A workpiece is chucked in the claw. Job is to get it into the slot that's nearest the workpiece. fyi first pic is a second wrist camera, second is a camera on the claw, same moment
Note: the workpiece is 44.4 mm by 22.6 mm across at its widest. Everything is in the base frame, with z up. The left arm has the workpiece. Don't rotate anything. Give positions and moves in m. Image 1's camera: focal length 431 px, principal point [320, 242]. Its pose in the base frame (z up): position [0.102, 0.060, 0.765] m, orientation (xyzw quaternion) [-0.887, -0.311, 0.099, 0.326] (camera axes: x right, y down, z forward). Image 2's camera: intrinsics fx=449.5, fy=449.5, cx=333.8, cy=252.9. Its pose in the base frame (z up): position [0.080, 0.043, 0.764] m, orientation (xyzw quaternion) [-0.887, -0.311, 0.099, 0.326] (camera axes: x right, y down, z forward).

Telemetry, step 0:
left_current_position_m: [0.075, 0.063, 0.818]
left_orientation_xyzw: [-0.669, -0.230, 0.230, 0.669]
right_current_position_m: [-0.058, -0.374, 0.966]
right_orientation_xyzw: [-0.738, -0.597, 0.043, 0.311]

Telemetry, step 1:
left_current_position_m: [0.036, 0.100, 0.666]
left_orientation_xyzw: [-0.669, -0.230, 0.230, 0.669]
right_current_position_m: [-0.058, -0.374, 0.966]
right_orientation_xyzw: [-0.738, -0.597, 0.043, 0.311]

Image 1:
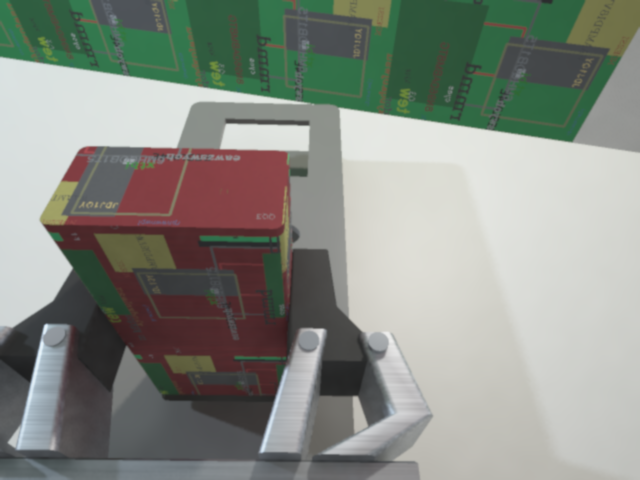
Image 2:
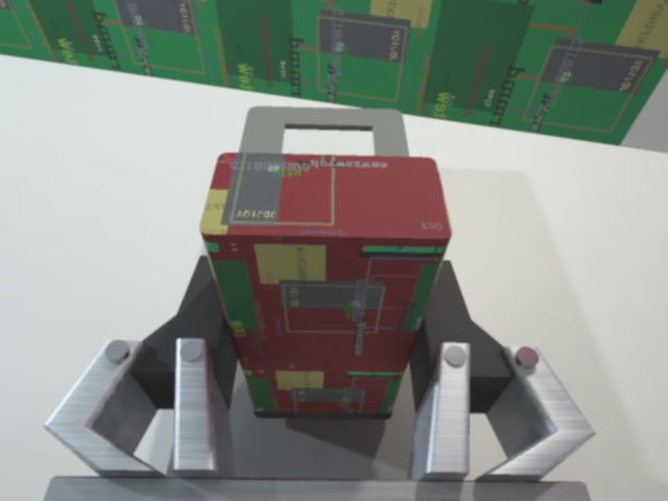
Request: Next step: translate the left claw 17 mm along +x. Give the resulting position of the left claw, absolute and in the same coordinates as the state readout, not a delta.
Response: [0.053, 0.100, 0.666]

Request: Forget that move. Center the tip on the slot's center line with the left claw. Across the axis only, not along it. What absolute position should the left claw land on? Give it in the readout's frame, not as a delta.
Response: [0.036, 0.100, 0.666]
